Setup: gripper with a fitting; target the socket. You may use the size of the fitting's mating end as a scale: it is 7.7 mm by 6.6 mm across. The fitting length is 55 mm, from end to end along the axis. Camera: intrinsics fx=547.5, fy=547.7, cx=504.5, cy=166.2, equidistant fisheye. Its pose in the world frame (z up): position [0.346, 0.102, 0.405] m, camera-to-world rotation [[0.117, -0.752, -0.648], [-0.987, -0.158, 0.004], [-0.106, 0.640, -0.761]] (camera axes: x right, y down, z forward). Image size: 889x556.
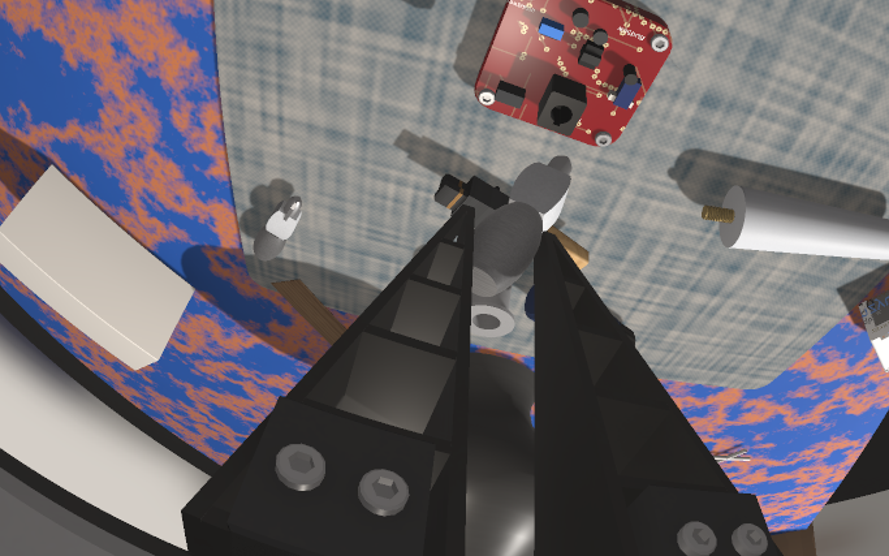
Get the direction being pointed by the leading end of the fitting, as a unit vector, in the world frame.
[-0.08, -0.34, -0.94]

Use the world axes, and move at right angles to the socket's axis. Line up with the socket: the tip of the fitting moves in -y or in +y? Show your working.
Move right ≈ -1.5 mm, along [0.15, -0.99, 0.00]
Move away from the camera ≈ -0.2 mm, along [-0.99, -0.15, 0.00]
y: -1.5 × -0.99 + -0.2 × -0.15 = 1.5 mm
So: +y

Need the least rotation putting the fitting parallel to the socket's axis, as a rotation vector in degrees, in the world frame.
[20, -5, 0]

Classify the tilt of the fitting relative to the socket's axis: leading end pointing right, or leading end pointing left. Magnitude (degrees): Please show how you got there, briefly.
Leading end at (564, 161)
50 mm back along its center line: (486, 267)
If it were straight, that would be at (558, 300)
The difference has a component of 72.7 px left
At about 4.44 px/mm, that's 72.7 / 4.44 = 16.4 mm
Its back end leans asin(16.4 / 50) = 19° that way, so its leading end points right
So: 19° right

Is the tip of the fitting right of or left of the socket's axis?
Right

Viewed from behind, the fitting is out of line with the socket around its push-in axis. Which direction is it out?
Counterclockwise

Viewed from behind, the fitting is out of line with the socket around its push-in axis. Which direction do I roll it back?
Clockwise

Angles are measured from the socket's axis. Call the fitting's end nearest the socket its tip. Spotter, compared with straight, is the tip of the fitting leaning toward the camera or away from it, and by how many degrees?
Away from the camera, 8°

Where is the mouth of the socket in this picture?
(561, 114)

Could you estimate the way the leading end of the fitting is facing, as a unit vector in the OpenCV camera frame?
[0.43, -0.48, 0.76]

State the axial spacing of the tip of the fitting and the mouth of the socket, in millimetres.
23.7

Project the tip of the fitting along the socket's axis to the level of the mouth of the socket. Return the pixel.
(566, 115)

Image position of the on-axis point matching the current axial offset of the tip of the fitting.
(559, 160)

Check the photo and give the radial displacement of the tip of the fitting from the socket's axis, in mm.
1.5
